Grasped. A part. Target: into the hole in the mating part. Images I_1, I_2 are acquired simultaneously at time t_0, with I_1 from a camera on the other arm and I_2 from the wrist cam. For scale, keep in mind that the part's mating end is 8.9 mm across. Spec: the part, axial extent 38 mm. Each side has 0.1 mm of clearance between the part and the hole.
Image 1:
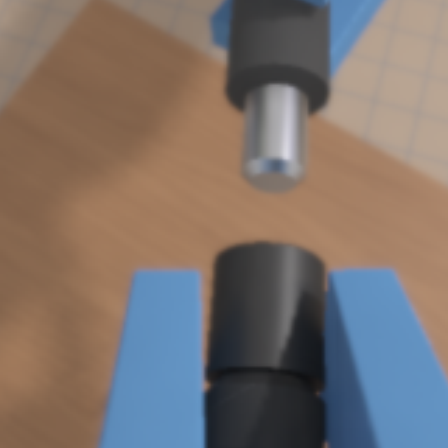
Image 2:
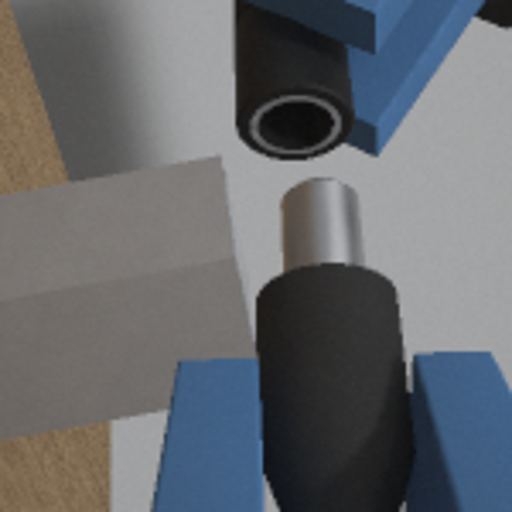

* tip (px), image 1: (273, 182)
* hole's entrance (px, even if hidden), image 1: (269, 262)
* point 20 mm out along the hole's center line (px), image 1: (275, 127)
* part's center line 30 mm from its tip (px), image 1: (280, 5)
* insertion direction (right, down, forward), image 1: [-0.09, 0.83, -0.54]
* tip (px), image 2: (319, 193)
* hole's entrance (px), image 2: (295, 125)
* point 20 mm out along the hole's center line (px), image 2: (305, 268)
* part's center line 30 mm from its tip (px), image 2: (336, 446)
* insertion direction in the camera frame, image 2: [-0.04, -0.79, 0.61]
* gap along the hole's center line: 10 mm
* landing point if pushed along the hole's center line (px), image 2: (313, 124)
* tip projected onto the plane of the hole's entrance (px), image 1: (269, 256)

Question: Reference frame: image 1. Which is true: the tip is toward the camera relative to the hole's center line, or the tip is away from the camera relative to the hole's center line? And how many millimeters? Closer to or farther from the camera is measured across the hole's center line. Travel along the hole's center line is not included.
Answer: toward, 2 mm

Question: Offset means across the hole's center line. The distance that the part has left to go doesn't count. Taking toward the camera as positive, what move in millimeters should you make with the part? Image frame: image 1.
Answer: -2 mm
